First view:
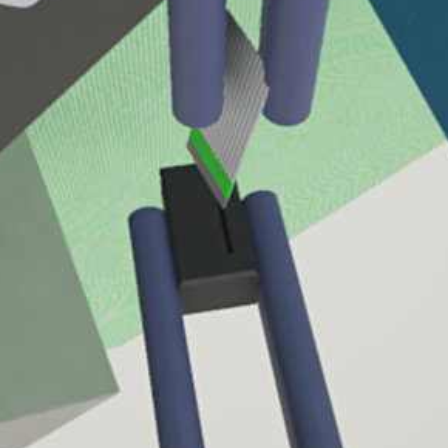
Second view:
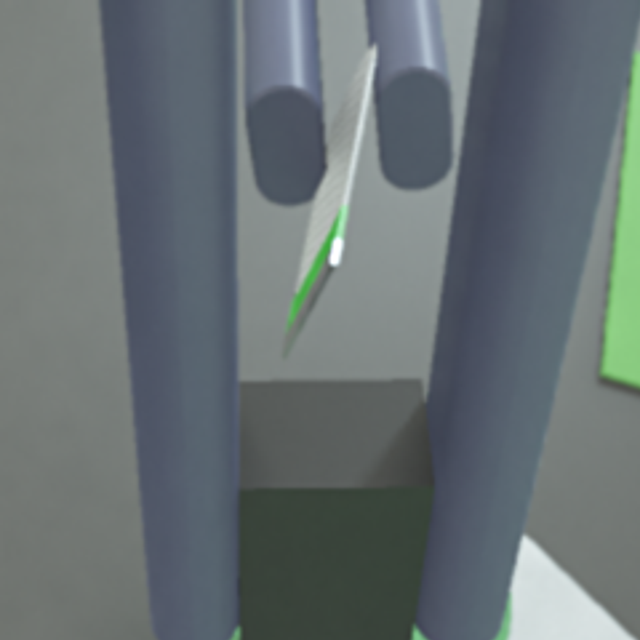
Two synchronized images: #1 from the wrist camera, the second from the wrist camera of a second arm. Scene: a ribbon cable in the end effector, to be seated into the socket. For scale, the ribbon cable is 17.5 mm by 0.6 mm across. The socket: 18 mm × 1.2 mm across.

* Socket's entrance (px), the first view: (223, 220)
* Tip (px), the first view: (205, 176)
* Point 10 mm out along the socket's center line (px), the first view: (223, 198)
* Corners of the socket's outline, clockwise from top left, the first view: (214, 191), (219, 190), (232, 252), (227, 252)
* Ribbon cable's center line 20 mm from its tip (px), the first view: (222, 123)
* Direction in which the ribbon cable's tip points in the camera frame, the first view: [-0.16, 0.59, 0.79]
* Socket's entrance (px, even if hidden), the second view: (358, 476)
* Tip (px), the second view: (307, 313)
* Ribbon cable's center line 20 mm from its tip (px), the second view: (330, 201)
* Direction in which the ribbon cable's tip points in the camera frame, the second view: [-0.18, 0.82, -0.54]
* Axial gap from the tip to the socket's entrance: 24.1 mm
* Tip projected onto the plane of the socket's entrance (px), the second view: (315, 459)
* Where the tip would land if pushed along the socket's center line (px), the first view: (205, 233)
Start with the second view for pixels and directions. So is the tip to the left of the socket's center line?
Yes
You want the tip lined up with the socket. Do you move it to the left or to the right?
Right
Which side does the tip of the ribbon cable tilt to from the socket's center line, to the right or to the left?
Left
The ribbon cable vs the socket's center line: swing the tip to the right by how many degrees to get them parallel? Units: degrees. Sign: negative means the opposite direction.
11
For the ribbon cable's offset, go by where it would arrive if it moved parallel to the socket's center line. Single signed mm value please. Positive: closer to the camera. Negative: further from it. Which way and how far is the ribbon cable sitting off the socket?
3.3
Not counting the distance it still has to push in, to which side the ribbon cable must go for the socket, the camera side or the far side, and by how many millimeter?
To the far side, 3.3 mm.
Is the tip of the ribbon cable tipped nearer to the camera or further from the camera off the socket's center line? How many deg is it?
3° further
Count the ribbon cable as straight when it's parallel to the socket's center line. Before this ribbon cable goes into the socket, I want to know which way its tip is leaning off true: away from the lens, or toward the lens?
Away from the lens
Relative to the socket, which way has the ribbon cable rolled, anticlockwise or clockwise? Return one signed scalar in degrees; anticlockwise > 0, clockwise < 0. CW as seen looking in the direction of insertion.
19
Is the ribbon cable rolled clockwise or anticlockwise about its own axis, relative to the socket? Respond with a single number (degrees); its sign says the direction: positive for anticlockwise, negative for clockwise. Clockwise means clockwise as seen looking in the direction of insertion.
19
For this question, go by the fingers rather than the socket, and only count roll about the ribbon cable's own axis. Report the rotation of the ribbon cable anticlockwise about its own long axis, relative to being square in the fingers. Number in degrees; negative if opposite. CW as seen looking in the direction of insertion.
27
